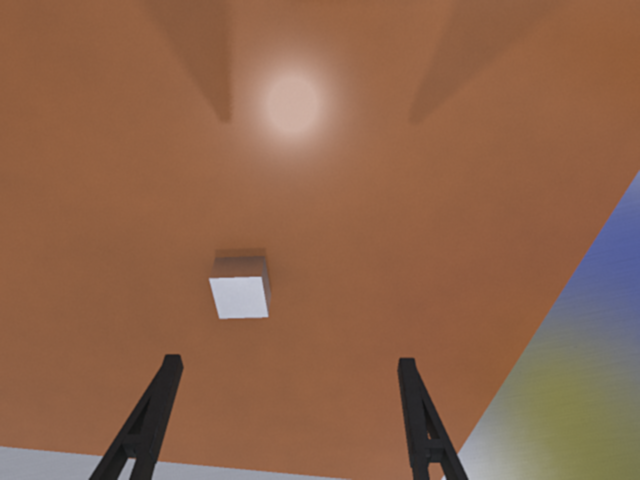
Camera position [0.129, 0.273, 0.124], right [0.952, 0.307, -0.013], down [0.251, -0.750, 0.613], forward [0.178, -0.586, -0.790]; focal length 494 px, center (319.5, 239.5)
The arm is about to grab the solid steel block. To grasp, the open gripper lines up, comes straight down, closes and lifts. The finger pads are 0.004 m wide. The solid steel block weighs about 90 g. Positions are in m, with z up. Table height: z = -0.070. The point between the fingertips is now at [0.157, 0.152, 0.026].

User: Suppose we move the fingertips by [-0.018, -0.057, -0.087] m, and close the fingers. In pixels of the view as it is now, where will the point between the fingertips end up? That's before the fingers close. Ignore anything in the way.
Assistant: [235, 285]

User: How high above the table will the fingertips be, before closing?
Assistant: 0.010 m

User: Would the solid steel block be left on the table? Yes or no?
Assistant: No

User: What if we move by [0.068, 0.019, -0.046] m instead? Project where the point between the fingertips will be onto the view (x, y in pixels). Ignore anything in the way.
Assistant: [479, 273]

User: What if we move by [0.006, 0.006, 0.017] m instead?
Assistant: [311, 400]

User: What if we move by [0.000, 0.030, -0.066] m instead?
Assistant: [322, 174]

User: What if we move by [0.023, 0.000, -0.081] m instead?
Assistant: [350, 226]

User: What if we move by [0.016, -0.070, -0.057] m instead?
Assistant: [290, 361]

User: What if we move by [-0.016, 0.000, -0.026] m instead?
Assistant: [249, 292]
